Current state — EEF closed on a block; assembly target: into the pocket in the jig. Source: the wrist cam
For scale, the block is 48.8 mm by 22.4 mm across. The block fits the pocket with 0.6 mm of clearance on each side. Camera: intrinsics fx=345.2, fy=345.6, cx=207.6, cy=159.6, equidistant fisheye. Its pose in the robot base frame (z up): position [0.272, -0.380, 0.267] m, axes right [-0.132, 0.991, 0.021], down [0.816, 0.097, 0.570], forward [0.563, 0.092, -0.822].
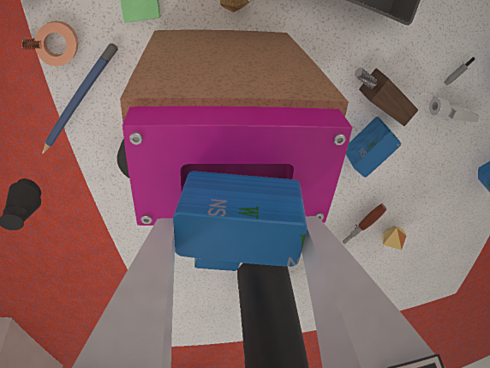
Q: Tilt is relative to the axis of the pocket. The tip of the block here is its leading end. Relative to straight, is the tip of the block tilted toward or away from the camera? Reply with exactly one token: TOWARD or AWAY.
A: AWAY

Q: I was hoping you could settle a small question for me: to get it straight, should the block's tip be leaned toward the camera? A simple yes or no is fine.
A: Yes

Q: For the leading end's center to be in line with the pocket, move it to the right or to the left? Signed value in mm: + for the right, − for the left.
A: -1.8

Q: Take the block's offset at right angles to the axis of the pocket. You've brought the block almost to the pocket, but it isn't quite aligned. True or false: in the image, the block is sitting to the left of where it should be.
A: False

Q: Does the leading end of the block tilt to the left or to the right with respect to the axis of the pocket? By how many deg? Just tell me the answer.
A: right, 8°

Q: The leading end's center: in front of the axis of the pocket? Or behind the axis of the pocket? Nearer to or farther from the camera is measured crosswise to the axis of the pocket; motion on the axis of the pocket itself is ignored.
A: behind

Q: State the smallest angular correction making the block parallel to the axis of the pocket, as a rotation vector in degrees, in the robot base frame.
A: [-10, 5, 0]

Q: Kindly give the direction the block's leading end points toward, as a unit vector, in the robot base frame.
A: [0.08, 0.17, -0.98]

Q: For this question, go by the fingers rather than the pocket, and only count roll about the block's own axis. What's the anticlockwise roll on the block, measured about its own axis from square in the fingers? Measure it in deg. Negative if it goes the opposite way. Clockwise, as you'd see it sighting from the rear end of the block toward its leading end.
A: 0

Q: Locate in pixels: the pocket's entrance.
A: (236, 185)

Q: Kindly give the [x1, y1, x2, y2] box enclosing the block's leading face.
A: [189, 171, 299, 219]

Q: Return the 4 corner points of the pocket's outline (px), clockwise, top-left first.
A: (180, 163), (295, 163), (287, 204), (181, 205)

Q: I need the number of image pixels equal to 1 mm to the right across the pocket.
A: 2.2

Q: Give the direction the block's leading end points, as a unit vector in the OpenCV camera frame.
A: [0.13, -0.48, 0.87]

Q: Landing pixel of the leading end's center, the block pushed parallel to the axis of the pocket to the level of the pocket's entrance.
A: (241, 189)

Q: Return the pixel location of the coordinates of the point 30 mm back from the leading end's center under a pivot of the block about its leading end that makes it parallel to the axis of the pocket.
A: (250, 247)

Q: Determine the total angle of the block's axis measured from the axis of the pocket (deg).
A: 11°

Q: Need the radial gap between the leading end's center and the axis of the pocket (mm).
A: 3.2 mm
